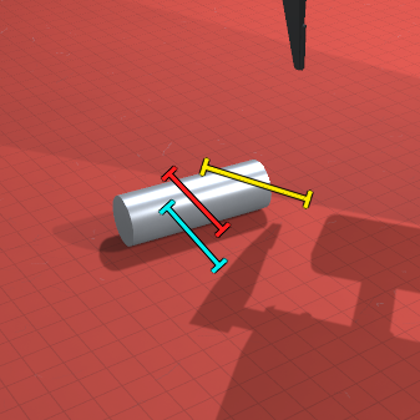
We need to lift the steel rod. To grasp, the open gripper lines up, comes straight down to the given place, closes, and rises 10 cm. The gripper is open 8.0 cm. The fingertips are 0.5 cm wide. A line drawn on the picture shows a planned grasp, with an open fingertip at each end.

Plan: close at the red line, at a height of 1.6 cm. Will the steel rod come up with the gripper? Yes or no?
Yes
